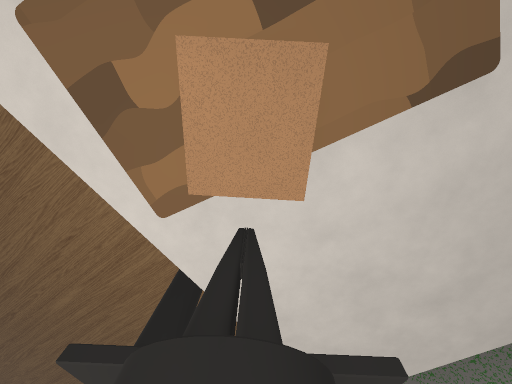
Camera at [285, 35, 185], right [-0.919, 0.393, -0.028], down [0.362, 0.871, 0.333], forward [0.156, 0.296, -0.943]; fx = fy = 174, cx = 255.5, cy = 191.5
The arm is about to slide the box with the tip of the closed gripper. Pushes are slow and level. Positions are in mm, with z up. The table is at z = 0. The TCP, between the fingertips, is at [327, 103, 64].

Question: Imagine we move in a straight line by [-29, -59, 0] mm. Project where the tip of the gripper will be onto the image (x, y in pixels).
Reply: [249, 151]

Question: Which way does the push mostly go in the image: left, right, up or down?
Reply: up

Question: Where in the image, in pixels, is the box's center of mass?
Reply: [251, 129]

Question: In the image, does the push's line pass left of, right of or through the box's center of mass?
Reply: Through it

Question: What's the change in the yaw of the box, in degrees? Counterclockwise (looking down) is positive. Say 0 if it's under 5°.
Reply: 0

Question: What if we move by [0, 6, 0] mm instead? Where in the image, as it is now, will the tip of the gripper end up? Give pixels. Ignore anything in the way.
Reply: [249, 240]

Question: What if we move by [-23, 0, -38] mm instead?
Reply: [270, 205]
